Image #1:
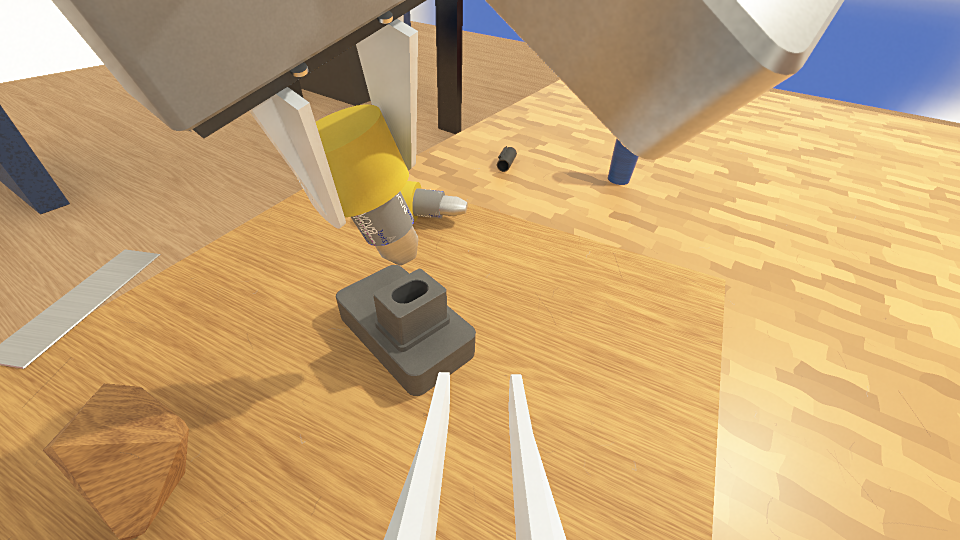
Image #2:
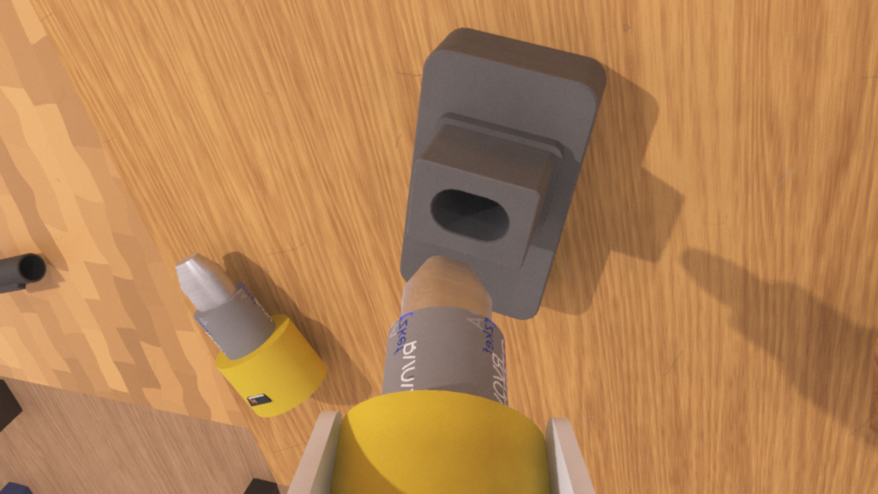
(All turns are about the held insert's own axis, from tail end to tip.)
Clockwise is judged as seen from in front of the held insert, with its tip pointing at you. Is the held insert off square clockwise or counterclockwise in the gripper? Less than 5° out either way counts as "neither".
counterclockwise
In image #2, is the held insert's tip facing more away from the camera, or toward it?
away
